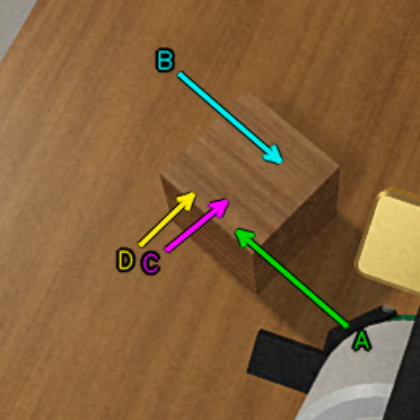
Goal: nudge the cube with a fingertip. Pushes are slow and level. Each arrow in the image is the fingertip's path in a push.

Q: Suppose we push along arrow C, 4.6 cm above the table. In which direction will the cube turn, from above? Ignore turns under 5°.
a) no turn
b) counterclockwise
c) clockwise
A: a
